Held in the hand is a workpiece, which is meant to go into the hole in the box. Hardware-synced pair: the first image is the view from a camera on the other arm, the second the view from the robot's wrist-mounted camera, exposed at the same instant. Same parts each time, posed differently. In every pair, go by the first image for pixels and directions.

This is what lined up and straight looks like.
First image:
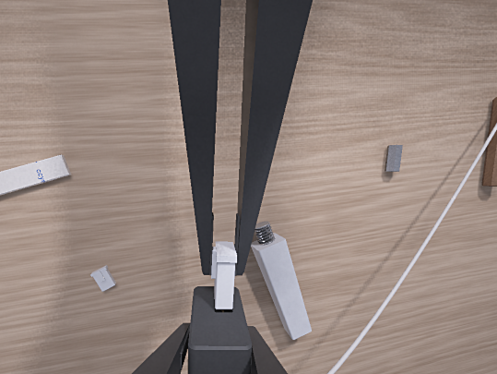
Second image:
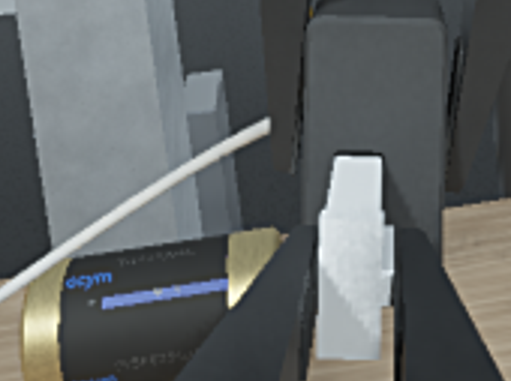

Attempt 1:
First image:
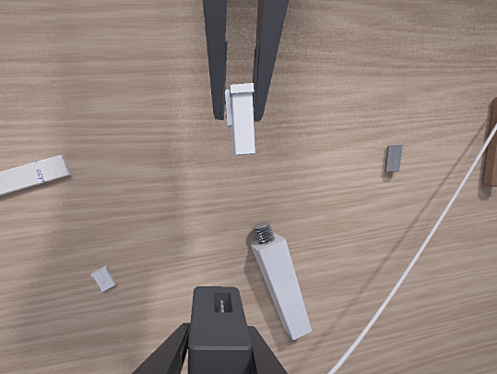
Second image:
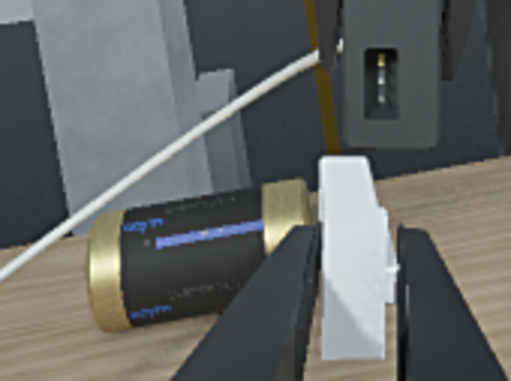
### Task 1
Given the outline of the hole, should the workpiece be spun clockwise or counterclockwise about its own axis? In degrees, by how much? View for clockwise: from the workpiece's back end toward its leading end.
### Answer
2 deg counterclockwise
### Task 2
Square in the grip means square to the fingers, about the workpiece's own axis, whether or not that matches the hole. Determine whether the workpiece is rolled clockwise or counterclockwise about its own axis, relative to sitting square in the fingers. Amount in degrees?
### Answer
0 deg
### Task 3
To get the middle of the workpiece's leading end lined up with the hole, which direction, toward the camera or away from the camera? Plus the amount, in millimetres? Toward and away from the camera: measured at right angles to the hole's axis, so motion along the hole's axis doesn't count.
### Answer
0 mm

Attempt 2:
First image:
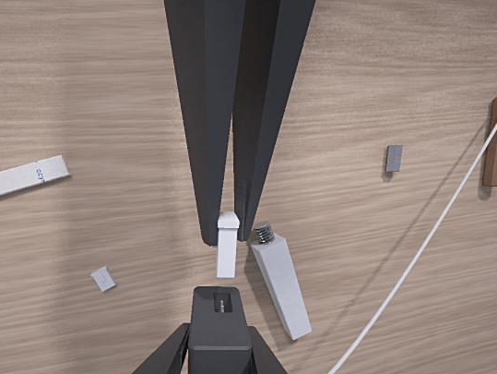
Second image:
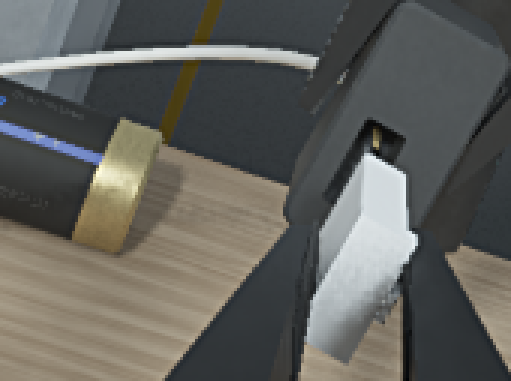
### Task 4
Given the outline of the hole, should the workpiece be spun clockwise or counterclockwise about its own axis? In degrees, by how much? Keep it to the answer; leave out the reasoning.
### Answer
0 deg
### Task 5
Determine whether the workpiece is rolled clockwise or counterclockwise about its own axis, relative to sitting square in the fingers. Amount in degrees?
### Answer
28 deg clockwise
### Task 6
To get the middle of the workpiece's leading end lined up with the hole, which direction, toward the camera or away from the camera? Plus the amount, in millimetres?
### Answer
0 mm
